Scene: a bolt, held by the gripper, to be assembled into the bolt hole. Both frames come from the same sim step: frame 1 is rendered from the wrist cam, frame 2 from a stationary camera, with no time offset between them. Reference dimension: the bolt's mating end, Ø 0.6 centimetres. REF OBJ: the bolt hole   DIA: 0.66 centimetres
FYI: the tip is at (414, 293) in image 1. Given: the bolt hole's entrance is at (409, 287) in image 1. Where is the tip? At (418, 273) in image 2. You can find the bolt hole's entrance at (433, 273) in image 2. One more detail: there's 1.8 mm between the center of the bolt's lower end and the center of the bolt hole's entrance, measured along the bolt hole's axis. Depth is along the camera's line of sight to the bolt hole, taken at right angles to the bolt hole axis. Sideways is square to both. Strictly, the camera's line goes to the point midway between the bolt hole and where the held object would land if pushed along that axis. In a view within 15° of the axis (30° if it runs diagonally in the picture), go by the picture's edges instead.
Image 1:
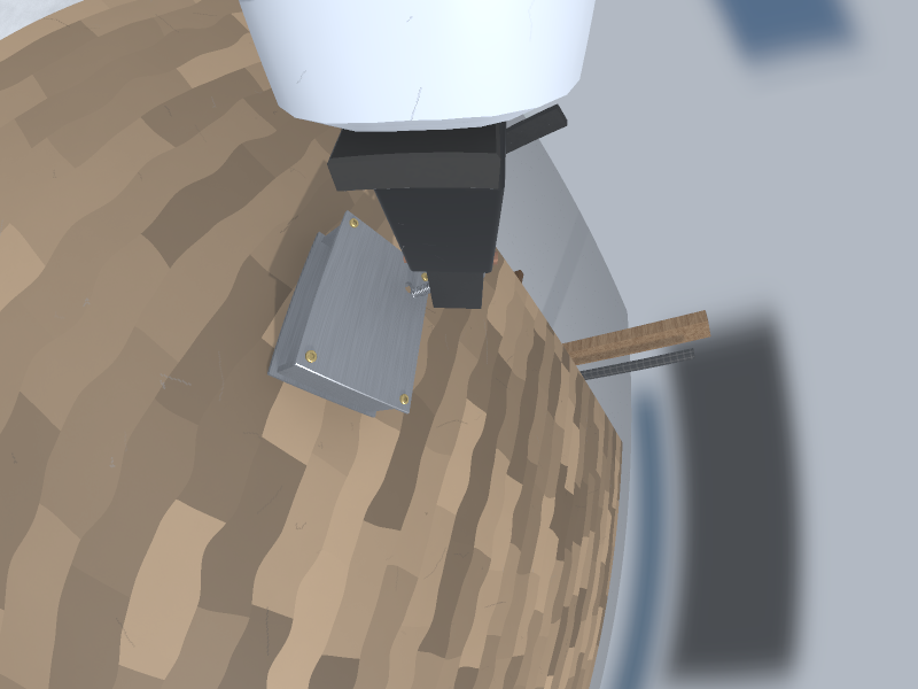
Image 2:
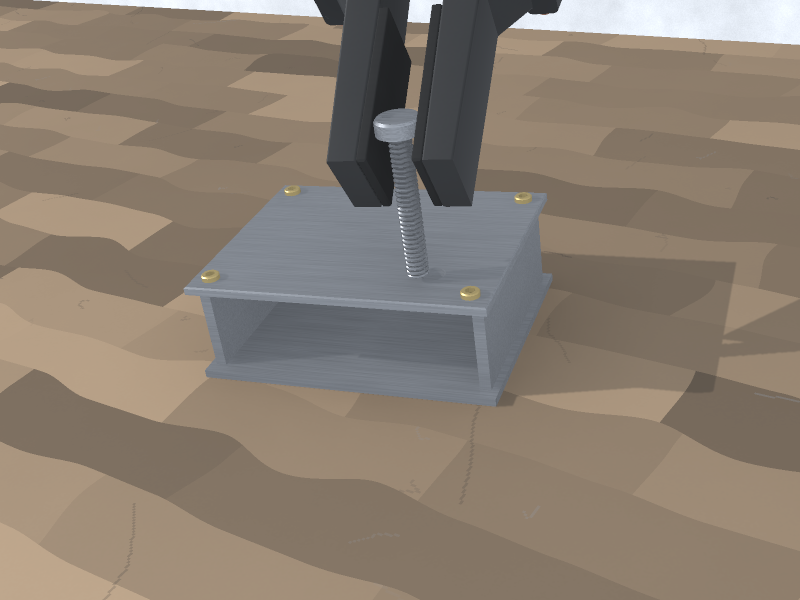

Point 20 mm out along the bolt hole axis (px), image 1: (437, 275)
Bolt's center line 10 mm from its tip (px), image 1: (428, 287)
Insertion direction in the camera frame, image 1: [-0.79, 0.20, 0.58]
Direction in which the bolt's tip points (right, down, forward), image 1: [-0.79, 0.20, 0.58]
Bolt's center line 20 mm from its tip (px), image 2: (408, 201)
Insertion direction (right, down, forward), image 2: [0.13, 0.86, 0.50]
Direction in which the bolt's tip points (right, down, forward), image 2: [0.13, 0.86, 0.50]
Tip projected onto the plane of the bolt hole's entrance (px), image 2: (419, 279)
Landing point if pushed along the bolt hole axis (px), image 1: (412, 294)
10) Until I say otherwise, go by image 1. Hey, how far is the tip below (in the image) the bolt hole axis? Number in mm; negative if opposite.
+4.1
